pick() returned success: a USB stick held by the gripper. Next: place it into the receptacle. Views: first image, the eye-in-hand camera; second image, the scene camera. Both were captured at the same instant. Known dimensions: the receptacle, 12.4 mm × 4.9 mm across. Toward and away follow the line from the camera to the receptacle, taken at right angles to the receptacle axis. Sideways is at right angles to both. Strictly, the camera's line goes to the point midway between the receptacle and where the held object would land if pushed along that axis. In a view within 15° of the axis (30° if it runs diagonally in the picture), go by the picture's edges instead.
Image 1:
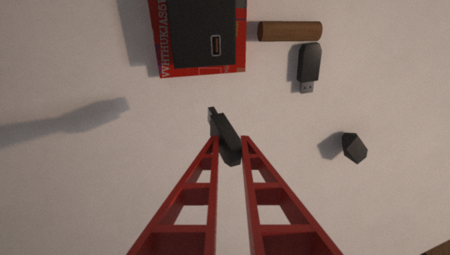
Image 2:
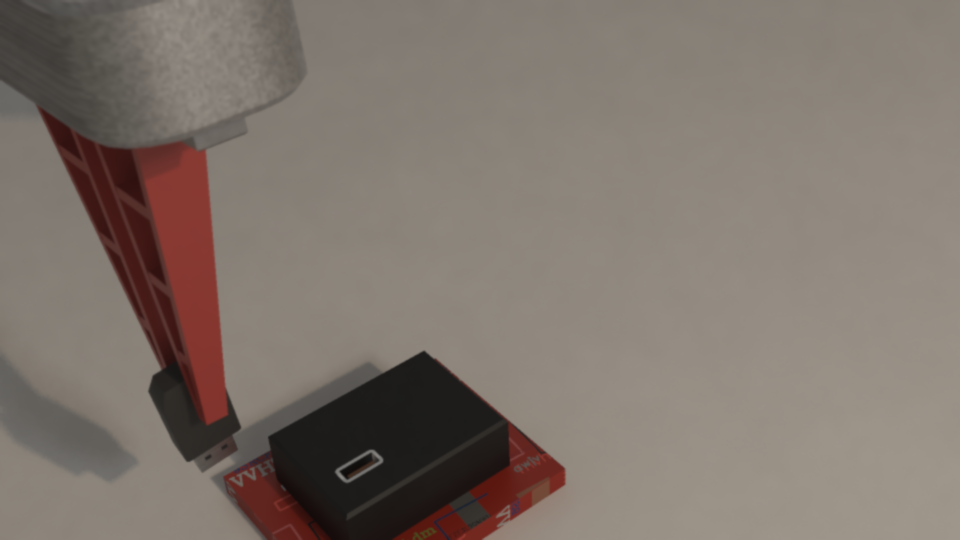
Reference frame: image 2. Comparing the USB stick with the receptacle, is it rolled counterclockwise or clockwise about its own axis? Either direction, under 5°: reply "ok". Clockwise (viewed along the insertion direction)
ok
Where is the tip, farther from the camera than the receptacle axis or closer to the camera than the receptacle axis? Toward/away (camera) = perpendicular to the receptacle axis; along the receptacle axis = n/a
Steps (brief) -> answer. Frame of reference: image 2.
Image 2: tip at (216, 456), receptacle at (359, 466)
Image 1: tip at (210, 113), receptacle at (215, 45)
Let g be the gap along the axis, d the offset away from image 2's camera, and s the offset to the right in image 2
s ≈ -40.4 mm
In image 2 it looks 9.2 mm out along the axis: 0.69 g + 0.73 d + 0.05 s = 9.2
In image 1 it looks 34.1 mm out along the axis: 0.25 g - 0.81 d - 0.53 s = 34.1
Solving: g = 24.8 mm, d = -8.0 mm
=> closer
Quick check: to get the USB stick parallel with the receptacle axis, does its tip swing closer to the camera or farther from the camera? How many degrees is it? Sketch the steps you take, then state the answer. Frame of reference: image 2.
If it were straight, the USB stick would be seen about 45° from end-on
It's seen about 32° from end-on
Its tail end leans 45 - 32 = 13° closer to the camera, so its tip points farther from the camera
=> closer, 13°
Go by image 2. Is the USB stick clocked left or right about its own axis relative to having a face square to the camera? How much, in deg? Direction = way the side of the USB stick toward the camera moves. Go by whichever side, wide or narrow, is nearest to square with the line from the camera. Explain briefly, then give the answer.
Across its tip, its midline runs from (198, 468) to (234, 444)
Square to the camera, that would run from (196, 465) to (236, 447)
So it's rolled about 10° right
=> right, 10°
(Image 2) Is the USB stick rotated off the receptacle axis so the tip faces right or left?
right
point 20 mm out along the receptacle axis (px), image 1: (220, 52)
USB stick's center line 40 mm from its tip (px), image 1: (232, 152)
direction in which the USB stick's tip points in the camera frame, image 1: [-0.36, -0.60, 0.72]
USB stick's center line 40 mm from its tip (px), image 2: (183, 381)
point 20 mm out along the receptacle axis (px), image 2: (352, 420)
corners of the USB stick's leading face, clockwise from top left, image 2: (194, 462), (230, 439), (238, 450), (202, 473)
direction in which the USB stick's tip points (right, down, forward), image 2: [0.05, 0.61, 0.79]
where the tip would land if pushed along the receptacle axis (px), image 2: (231, 514)
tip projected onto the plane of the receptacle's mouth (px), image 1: (206, 99)
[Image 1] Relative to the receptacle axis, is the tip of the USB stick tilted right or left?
left
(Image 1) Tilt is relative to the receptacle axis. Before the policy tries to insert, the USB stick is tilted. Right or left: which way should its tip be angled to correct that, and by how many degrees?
Right, 7 degrees
